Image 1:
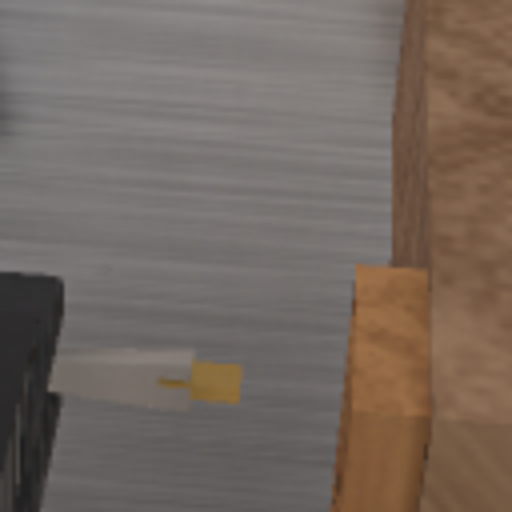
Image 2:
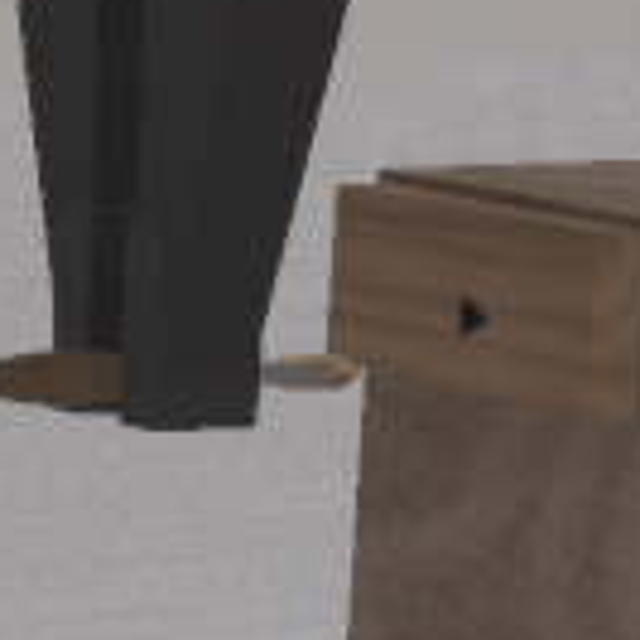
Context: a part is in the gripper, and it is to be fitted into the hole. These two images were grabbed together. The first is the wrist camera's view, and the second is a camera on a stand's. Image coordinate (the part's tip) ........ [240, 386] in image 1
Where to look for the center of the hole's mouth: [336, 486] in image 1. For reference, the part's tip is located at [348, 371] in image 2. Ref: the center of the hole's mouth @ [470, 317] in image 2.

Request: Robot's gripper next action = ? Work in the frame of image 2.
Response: Twist the part 7.3 degrees clockwise, as seen from its tail end. Move the part 4.8 mm up in the image and 7.1 mm toward the camera. Then guide it straight in.

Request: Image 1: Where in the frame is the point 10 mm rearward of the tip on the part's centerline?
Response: [135, 377]

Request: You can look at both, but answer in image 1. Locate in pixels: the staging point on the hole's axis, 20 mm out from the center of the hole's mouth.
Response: [125, 468]

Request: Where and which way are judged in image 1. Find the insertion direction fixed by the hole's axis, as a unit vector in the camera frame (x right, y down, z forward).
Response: [1.00, 0.08, -0.03]

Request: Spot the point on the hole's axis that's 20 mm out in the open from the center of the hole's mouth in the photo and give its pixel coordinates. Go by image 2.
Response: [313, 325]

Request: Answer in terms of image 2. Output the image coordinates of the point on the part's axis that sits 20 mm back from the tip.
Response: [188, 375]

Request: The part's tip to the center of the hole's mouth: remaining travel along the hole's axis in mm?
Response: 9.8 mm

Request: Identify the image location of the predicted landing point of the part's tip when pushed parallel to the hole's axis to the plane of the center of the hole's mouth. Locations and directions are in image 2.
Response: [424, 367]

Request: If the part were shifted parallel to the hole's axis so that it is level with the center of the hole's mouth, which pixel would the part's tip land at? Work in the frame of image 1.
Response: [343, 394]

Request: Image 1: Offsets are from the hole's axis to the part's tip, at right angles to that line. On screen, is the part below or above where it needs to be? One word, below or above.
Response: above

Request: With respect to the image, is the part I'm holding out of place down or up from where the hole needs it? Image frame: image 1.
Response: up
